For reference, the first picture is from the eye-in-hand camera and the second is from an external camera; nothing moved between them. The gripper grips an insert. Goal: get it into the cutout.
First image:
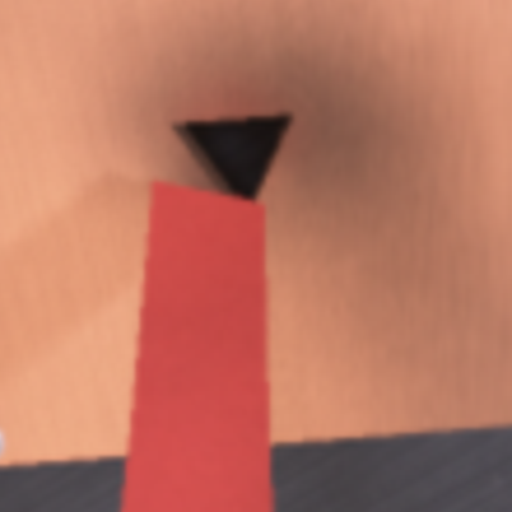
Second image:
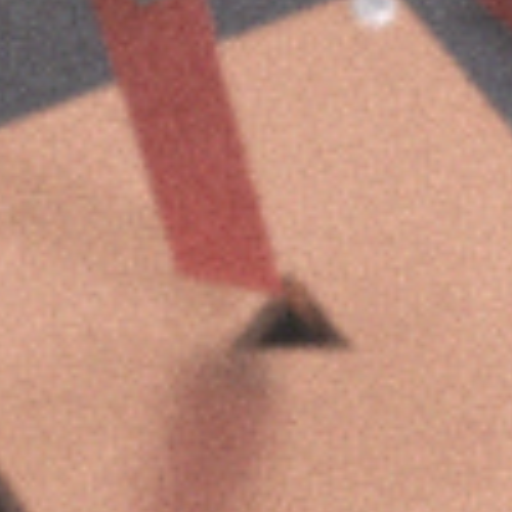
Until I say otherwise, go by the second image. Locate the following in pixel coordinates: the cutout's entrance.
(291, 323)

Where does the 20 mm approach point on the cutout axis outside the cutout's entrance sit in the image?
(295, 224)

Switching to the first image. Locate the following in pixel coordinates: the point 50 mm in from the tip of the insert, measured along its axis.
(194, 457)

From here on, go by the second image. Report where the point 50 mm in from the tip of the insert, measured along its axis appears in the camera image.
(176, 33)

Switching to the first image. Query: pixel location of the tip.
(203, 220)

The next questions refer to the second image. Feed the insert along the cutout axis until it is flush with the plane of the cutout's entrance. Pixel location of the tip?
(240, 313)

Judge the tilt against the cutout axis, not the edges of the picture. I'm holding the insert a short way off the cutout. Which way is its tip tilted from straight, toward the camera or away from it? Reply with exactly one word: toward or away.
away

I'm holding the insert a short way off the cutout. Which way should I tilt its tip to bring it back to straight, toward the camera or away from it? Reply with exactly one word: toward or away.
toward

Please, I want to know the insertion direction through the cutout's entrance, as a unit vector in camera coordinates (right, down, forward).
[-0.04, 0.63, 0.78]

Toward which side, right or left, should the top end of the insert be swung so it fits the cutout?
right

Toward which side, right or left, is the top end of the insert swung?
left

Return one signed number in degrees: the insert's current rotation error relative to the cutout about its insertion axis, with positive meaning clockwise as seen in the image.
18.7

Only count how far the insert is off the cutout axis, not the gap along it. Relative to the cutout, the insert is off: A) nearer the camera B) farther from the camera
B

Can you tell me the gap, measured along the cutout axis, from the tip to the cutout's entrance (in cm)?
1.1 cm

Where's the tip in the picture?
(241, 260)

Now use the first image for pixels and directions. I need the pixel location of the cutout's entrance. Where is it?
(236, 155)

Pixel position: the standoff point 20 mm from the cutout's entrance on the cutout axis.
(230, 200)

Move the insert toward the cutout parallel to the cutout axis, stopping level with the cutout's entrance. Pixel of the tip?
(208, 195)
